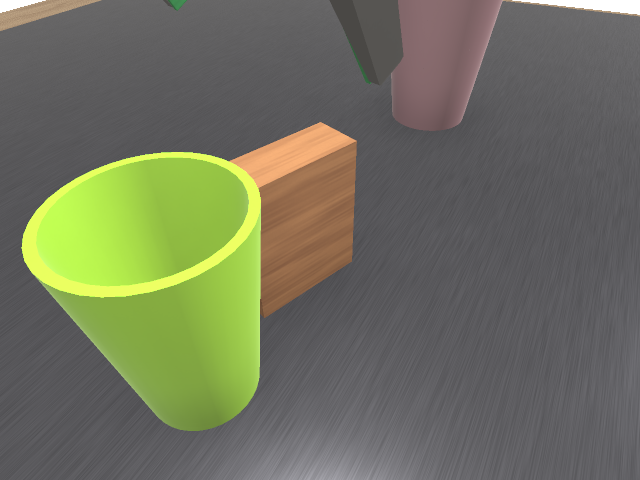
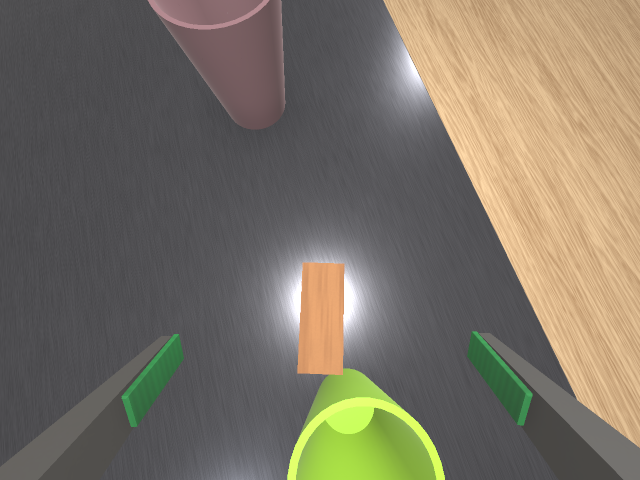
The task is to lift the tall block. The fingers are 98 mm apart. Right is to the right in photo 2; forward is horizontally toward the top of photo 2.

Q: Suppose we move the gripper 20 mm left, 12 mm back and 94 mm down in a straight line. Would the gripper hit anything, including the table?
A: Yes
